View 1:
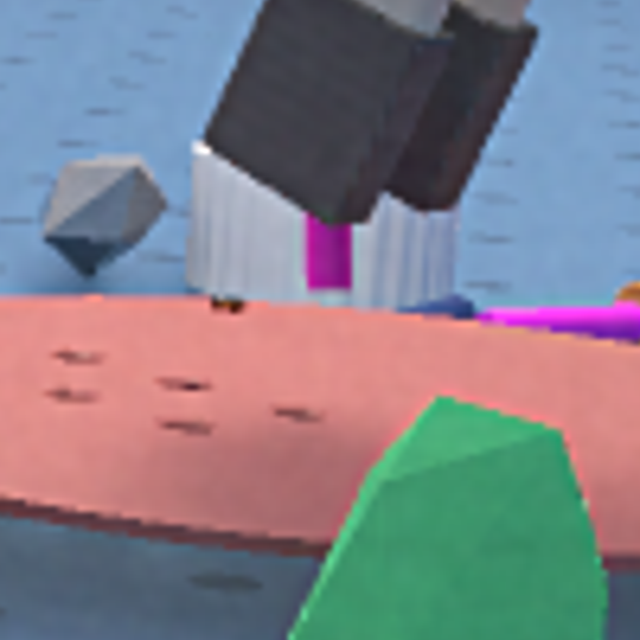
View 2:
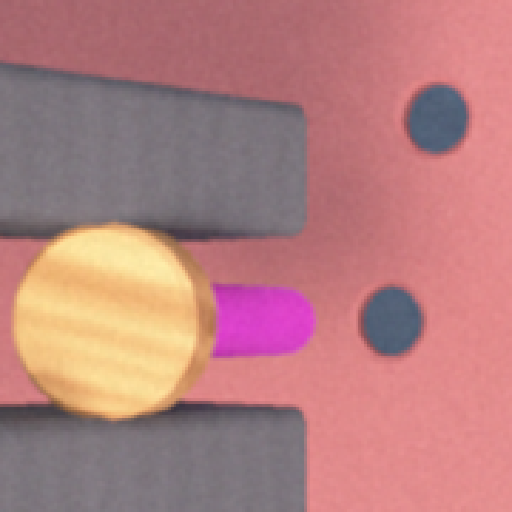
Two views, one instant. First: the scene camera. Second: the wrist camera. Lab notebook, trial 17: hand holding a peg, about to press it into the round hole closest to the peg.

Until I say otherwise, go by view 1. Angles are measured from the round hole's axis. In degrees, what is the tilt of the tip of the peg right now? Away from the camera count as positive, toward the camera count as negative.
-4°
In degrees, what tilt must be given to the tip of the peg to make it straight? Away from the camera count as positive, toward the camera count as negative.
+4°
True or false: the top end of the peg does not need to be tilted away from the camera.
True
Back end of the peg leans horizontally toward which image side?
Left
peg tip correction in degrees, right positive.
-6
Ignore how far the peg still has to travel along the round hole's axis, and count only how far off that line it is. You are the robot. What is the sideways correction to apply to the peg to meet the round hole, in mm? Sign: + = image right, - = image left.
-2.3 mm
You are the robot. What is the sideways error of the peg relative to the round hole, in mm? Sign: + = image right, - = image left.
+2.3 mm
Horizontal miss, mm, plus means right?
2.3 mm
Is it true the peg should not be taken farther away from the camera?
No
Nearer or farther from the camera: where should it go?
farther
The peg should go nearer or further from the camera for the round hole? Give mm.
Further, 1.2 mm.
